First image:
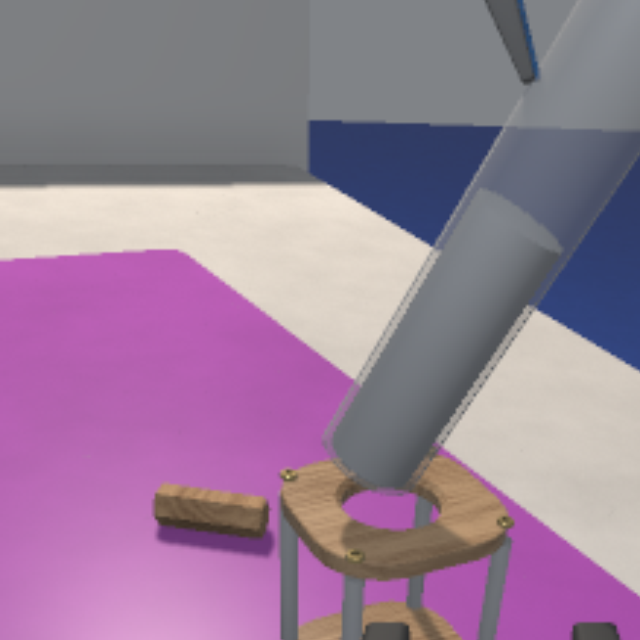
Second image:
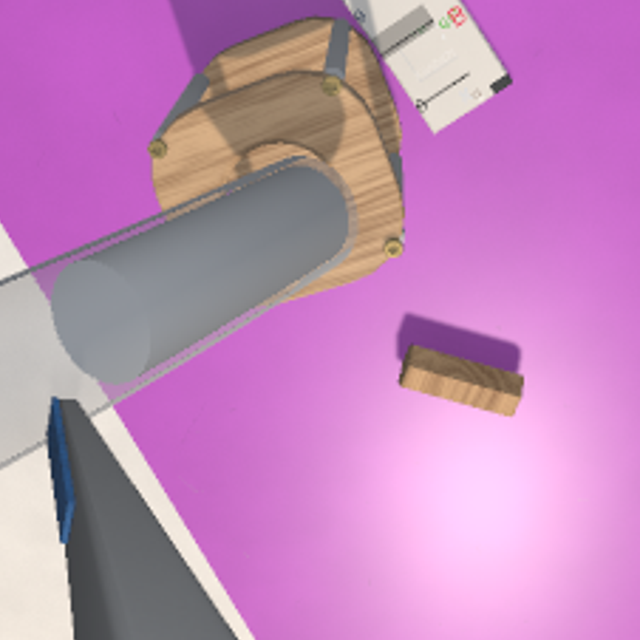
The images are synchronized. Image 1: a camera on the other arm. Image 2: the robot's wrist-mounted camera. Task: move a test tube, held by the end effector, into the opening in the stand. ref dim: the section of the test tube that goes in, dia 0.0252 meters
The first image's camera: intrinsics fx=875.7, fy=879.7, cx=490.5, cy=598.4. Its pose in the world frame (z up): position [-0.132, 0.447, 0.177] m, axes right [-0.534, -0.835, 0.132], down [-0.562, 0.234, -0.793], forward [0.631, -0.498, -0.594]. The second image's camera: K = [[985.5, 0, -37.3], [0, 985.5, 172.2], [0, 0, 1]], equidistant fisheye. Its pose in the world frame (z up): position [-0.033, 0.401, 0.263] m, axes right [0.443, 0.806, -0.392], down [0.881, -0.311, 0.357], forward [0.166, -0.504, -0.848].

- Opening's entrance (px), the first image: [392, 498]
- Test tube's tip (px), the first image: [367, 463]
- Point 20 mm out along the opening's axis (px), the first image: [397, 427]
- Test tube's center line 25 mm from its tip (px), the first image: [418, 382]
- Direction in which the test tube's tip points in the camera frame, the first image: [-0.55, 0.67, 0.50]
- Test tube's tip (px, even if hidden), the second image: [308, 213]
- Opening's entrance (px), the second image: [280, 201]
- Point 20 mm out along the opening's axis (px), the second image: [270, 238]
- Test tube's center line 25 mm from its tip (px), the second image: [244, 247]
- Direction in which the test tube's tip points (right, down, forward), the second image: [0.75, -0.23, 0.62]
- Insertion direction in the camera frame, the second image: [0.39, -0.36, 0.85]
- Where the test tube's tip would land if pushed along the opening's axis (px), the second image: [312, 193]
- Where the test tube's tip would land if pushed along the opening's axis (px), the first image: [365, 502]

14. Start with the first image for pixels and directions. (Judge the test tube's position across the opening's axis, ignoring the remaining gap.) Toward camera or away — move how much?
3.0 mm away from the camera.

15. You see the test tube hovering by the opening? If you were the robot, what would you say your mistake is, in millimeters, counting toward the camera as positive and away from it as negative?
+3.0 mm

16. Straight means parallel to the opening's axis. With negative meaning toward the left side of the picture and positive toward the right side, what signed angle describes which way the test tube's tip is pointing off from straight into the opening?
-25°

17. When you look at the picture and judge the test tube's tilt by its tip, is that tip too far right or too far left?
The tip is too far left.

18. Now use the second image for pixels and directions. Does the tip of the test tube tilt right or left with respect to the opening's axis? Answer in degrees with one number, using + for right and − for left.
+25

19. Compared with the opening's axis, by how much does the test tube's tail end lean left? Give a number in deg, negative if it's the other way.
+25
